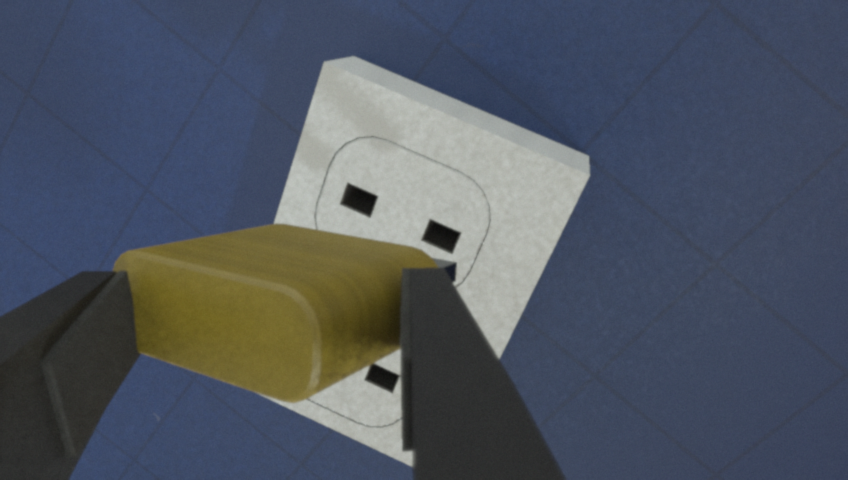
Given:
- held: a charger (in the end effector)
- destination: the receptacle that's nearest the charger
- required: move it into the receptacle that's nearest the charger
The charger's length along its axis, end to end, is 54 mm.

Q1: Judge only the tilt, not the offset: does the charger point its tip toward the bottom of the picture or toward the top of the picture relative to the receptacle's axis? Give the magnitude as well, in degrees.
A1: 7° down

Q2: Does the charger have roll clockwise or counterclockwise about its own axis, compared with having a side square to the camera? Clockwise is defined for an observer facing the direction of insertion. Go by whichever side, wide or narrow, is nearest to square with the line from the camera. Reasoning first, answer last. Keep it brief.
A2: Across its tip, its midline runs from [397, 269] to [398, 250]
Square to the camera, that would run from [401, 269] to [395, 251]
So it's rolled about 24° clockwise
Answer: Clockwise

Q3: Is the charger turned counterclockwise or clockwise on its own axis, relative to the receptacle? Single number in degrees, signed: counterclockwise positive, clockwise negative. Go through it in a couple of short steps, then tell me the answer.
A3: Across its tip, its midline runs from [397, 269] to [398, 250]
Matched to the receptacle, that would run from [395, 268] to [401, 252]
So it's rolled about 21° counterclockwise
Answer: 21

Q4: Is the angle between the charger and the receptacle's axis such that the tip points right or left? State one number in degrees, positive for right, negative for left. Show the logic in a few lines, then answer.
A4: Tip at [398, 260]
50 mm back along its center line: [221, 317]
If it were straight, that would be at [312, 375]
The difference has a component of 96.8 px left
At about 6.35 px/mm, that's 96.8 / 6.35 = 15.2 mm
Its rear end leans asin(15.2 / 50) = 18° that way, so its tip points right
Answer: 18

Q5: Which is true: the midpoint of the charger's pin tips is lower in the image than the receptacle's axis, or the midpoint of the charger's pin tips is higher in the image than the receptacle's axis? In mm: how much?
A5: 2.4 mm lower

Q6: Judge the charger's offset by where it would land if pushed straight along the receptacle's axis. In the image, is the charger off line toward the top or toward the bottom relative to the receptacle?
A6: Toward the bottom

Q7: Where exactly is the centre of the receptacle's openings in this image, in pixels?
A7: [399, 218]

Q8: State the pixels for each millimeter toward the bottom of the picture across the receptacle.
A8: 3.9

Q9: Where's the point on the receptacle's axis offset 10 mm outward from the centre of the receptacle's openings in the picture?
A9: [389, 230]

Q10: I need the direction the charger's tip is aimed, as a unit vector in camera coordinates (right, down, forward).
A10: [0.50, -0.15, 0.85]

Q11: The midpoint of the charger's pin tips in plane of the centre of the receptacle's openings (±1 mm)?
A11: No

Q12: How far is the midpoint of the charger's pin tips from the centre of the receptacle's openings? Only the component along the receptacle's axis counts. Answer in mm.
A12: 22.5 mm

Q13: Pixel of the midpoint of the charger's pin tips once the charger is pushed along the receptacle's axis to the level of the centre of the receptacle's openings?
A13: [421, 229]
